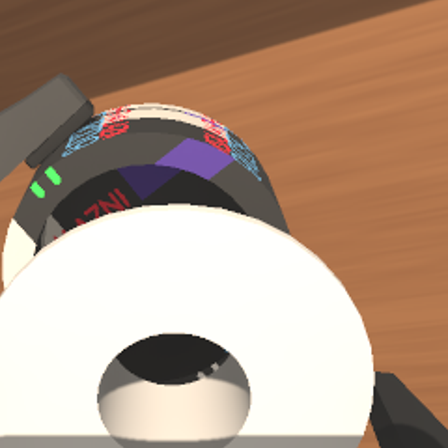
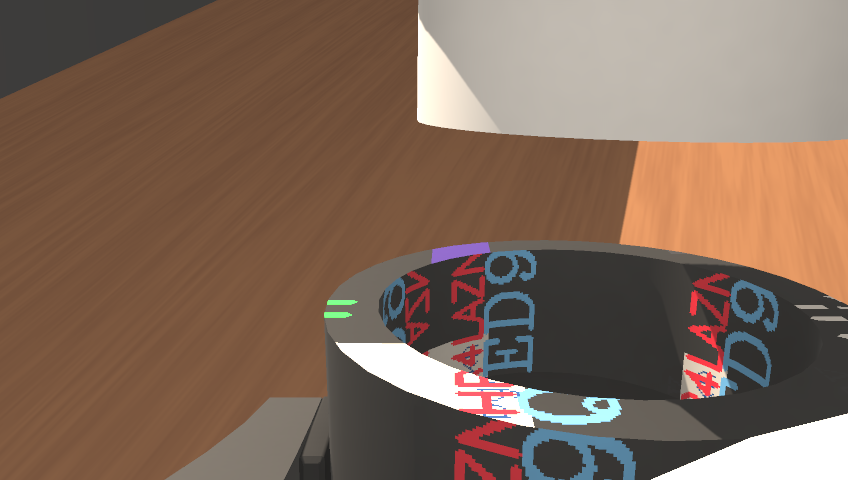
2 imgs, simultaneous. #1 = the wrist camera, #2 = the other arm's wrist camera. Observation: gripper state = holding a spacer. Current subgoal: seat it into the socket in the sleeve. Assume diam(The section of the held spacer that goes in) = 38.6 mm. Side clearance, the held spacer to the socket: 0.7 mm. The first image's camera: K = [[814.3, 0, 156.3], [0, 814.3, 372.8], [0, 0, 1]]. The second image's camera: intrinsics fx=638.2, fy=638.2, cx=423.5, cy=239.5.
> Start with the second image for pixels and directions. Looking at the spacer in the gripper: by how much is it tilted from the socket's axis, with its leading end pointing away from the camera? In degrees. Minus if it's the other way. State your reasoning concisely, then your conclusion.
If it were straight, the spacer would be seen about 87° from end-on
It's seen about 87° from end-on
Its rear end leans 87 - 87 = 0°
Answer: 0
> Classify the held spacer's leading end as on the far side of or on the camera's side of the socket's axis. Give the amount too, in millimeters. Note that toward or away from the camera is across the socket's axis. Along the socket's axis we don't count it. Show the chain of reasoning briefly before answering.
The second image: leading end at [620, 122], socket at [583, 301]
The first image: leading end at [172, 329], socket at [148, 280]
Let g be the gap along the axis, d the offset away from the second image's camera, and s the offset to the right in the second image
s ≈ 2.4 mm
In the second image it looks 17.1 mm out along the axis: 0.95 g + 0.32 d - 0.01 s = 17.1
In the first image it looks 3.9 mm across the axis (right is positive): 0.89 d + 0.46 s = 3.9
Solving: g = 17.0 mm, d = 3.1 mm
Answer: far side, 3.1 mm
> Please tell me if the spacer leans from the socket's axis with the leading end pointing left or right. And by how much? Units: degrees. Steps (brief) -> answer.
Leading end at [620, 122]
10 mm back along its center line: [629, 11]
If it were straight, that would be at [628, 11]
The difference has a component of 1.9 px right
At about 11.49 px/mm, that's 1.9 / 11.49 = 0.2 mm
Its rear end leans asin(0.2 / 10) = 1° that way, so its leading end points left
Answer: left, 1°
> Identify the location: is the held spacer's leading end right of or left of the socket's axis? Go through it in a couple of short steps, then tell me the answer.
Leading end at [620, 122], socket at [583, 301]
Gap along the axis ≈ 17.0 mm
Pushed straight in, it lands at [608, 293]
Its miss has a component of 24.6 px right
Scale that way ≈ 10.42 px/mm
Offset = 24.6 / 10.42 = 2.4 mm
Answer: right
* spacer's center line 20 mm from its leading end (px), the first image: [173, 397]
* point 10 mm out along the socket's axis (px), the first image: [147, 305]
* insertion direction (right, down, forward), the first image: [0.01, -0.49, 0.87]
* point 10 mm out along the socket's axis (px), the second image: [589, 200]
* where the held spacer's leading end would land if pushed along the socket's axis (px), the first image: [171, 285]
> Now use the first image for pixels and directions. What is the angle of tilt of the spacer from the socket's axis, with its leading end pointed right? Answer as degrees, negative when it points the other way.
0
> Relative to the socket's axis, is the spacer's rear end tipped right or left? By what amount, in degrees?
0°
